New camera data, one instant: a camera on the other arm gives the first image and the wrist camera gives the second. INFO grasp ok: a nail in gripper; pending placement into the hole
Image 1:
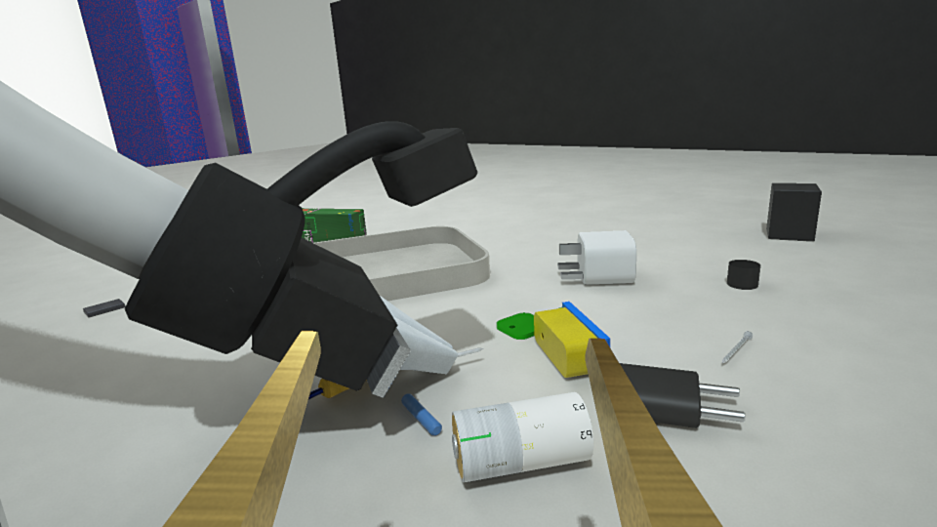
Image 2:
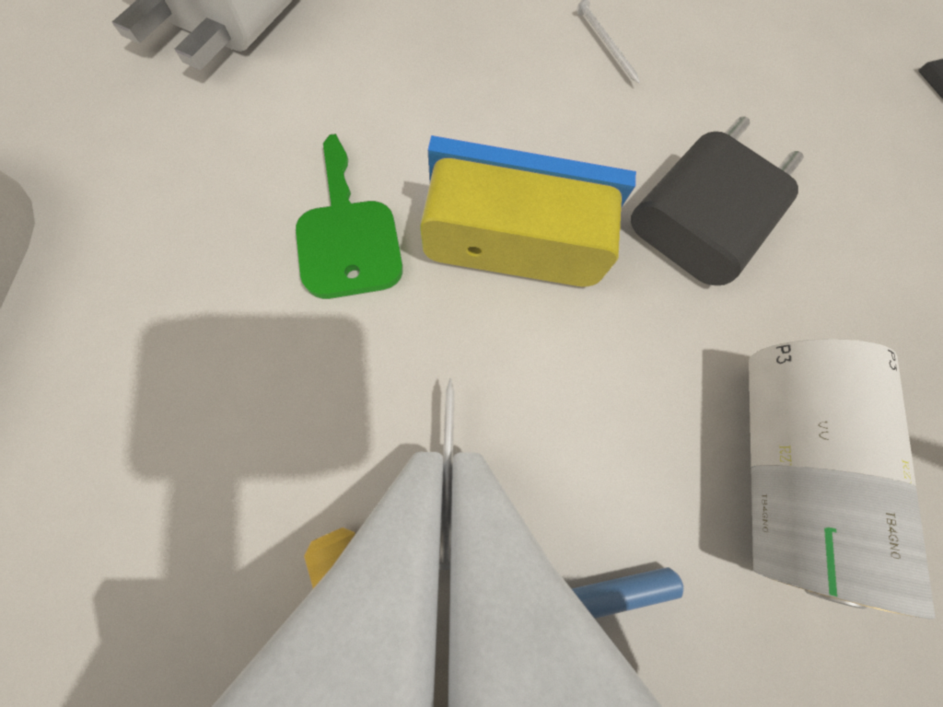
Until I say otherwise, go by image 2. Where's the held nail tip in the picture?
(450, 378)

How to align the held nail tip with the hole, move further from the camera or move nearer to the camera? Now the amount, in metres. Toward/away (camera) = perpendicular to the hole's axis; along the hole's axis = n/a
0.0020 m nearer

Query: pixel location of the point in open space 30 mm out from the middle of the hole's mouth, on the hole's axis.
(454, 363)

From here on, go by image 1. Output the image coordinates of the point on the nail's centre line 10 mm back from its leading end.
(466, 352)

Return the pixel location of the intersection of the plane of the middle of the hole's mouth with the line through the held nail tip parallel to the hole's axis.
(542, 339)

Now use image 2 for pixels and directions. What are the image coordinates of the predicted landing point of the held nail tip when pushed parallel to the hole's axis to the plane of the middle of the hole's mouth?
(472, 255)

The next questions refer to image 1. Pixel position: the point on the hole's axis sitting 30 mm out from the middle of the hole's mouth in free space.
(489, 344)

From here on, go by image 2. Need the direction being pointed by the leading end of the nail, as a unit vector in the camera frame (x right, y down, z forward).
[0.01, -0.96, 0.28]

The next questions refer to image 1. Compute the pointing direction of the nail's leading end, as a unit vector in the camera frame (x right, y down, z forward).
[0.93, -0.18, 0.32]

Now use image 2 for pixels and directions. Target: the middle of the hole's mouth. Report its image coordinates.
(474, 251)

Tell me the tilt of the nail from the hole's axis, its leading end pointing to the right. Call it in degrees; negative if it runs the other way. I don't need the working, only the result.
-8

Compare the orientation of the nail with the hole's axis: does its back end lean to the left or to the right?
Right

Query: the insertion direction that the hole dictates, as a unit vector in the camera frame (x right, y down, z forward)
[0.16, -0.94, 0.30]

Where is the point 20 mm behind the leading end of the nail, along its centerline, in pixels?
(447, 467)

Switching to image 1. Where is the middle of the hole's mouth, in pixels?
(542, 336)

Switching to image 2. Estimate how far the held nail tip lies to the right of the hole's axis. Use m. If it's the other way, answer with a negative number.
-0.0003

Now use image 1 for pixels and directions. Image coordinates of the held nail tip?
(483, 348)
